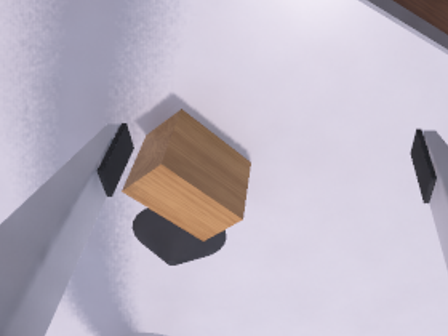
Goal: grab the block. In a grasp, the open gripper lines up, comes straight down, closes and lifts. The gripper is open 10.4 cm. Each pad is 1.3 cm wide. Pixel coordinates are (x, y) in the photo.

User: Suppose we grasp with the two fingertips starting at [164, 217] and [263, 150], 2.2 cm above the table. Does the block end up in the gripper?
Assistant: Yes.
